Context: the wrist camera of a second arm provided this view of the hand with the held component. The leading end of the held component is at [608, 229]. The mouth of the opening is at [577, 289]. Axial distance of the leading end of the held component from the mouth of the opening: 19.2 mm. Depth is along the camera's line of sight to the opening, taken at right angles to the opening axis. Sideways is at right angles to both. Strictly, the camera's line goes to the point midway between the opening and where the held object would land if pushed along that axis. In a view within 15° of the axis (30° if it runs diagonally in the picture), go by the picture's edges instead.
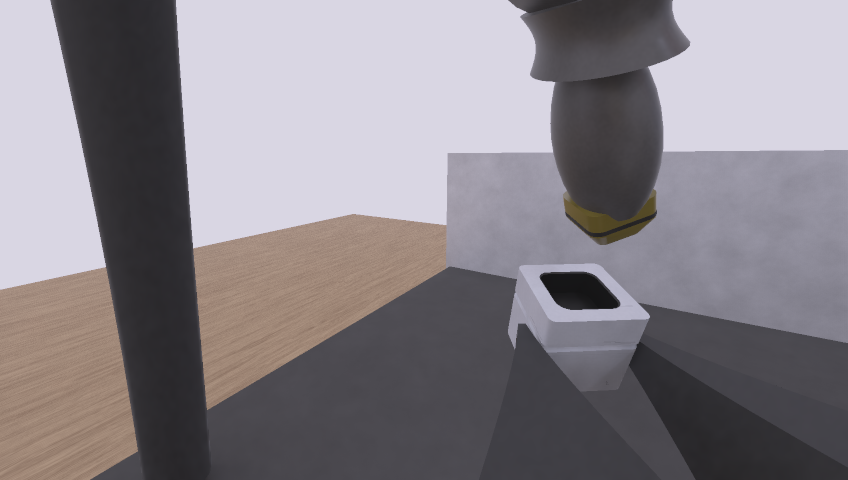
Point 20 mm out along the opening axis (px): [595, 227]
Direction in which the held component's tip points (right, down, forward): [0.35, 0.79, 0.50]
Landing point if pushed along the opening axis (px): [590, 288]
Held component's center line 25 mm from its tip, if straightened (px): [639, 131]

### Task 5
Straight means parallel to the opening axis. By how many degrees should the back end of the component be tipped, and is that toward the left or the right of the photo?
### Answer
16°, toward the right.

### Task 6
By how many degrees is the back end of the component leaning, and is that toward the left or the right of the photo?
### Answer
16°, toward the left.

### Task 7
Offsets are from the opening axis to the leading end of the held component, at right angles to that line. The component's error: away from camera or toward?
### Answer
Away from the camera.

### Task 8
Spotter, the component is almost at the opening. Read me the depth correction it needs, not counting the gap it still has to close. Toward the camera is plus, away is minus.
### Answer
+2 mm

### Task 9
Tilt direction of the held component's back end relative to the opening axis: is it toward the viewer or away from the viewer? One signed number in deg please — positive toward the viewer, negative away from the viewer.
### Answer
14

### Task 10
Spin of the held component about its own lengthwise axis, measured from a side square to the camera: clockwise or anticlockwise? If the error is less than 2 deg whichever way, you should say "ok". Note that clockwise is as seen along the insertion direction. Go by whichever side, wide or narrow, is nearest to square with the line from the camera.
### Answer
Anticlockwise

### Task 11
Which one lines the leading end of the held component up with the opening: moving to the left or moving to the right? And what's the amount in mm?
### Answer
3 mm left

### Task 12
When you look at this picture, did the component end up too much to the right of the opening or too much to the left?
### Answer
right
